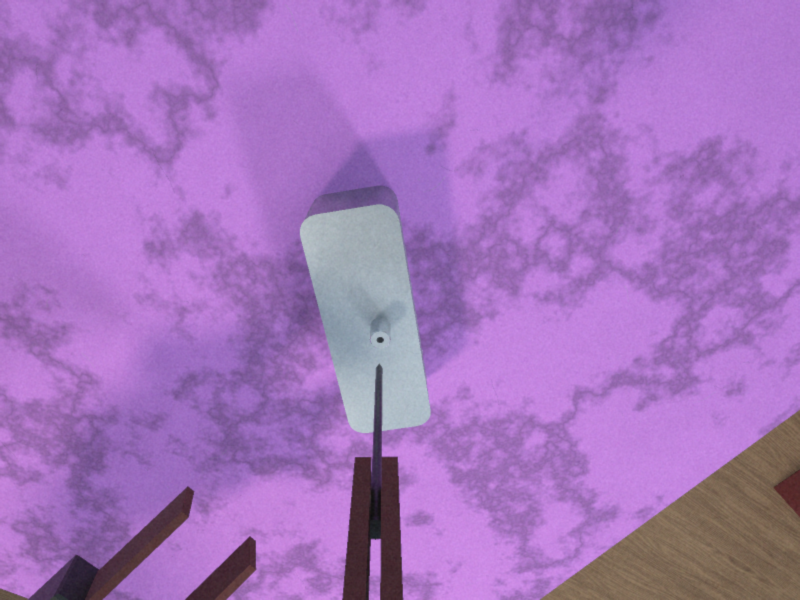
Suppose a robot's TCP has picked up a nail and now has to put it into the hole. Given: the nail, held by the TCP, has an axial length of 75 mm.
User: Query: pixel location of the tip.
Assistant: [379, 363]
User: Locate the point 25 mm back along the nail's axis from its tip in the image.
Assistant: [378, 402]
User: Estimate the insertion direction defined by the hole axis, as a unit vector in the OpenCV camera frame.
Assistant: [-0.02, -0.44, 0.90]
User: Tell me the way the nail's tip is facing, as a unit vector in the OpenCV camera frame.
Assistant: [-0.03, -0.36, 0.93]
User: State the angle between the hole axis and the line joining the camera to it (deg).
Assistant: 31
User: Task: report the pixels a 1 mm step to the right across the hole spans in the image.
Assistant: 2.5
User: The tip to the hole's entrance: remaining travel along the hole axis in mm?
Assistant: 21.2 mm
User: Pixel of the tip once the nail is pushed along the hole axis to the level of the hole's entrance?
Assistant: [380, 334]
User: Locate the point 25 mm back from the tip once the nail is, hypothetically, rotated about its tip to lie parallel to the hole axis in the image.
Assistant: [378, 408]
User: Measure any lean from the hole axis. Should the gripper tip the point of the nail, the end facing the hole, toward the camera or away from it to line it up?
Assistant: Toward the camera
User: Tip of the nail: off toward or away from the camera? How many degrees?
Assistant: Away, 5°
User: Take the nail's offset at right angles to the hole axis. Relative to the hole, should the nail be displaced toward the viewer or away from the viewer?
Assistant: Away from the viewer
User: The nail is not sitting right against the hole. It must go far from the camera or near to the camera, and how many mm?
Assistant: Far from the camera, by 2.6 mm.
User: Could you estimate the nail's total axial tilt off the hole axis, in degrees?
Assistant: 5
